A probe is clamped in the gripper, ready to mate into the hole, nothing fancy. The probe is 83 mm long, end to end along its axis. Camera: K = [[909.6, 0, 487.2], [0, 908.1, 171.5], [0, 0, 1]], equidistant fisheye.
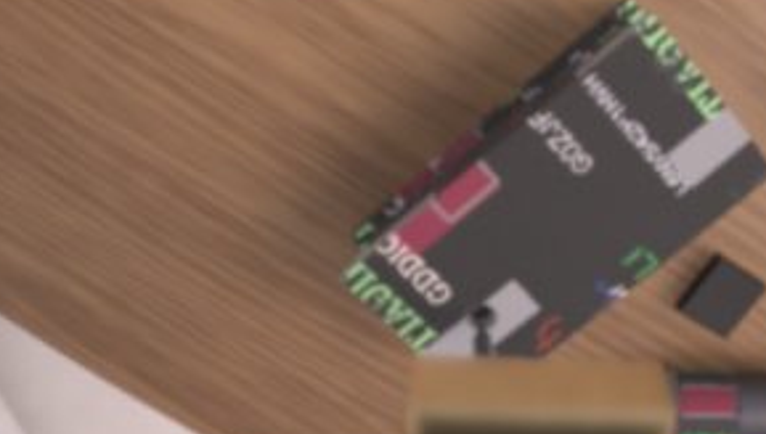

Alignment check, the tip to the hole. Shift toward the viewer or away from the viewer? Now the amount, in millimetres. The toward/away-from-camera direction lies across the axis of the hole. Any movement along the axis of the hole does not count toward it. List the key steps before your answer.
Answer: Tip at x=481, y=325, hole at x=480, y=317
Gap along the axis ≈ 1.8 mm
Pushed straight in, it lands at x=481, y=321
Its miss has a component of 3.7 px away from the viewer
Scale that way ≈ 4.32 px/mm
Offset = 3.7 / 4.32 = 0.9 mm
Final answer: toward, 0.9 mm

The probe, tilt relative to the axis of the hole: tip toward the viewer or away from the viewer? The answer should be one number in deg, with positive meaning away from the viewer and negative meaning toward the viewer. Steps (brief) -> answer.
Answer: If it were straight, the probe would be seen about 29° from end-on
It's seen about 29° from end-on
Its back end leans 29 - 29 = 0°
Final answer: 0
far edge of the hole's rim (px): x=481, y=330
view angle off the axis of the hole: 29 deg
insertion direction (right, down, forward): [-0.04, -0.33, 0.94]
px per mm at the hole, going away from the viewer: 4.3
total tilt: 0 deg
